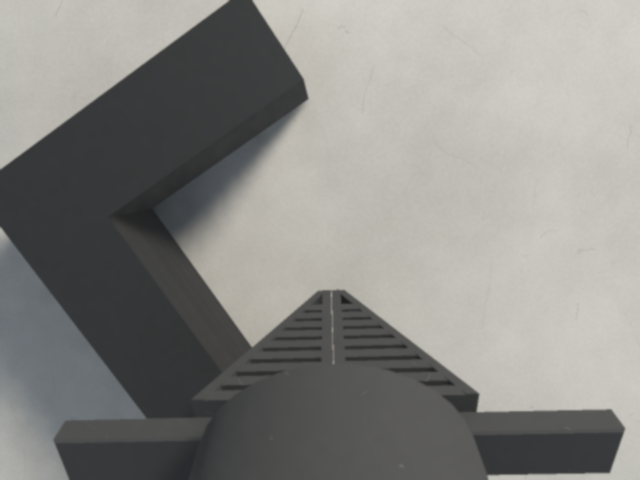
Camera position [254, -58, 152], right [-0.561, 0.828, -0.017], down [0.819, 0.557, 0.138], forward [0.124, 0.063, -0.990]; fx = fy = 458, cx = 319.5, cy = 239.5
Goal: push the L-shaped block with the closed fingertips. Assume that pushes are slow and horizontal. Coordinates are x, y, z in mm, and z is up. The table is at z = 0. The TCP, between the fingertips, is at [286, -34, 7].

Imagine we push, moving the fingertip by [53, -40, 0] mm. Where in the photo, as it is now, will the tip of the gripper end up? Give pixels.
[142, 362]

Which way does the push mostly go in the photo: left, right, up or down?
left

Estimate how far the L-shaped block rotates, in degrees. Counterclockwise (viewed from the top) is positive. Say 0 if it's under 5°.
-40
